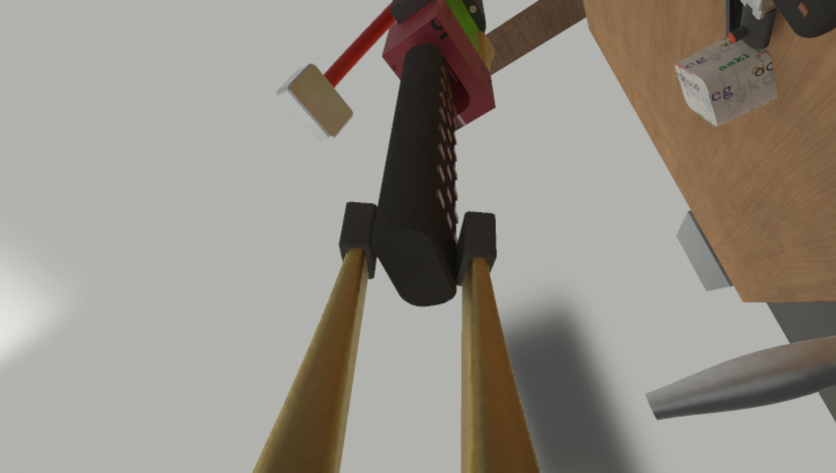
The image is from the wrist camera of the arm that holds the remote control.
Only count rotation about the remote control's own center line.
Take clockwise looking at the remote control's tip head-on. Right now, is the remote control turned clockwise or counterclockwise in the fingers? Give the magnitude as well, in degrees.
clockwise, 22°
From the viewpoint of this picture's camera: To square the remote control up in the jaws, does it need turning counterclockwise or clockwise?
clockwise
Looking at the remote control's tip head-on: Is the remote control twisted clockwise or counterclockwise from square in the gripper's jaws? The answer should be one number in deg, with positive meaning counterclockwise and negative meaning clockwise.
-22
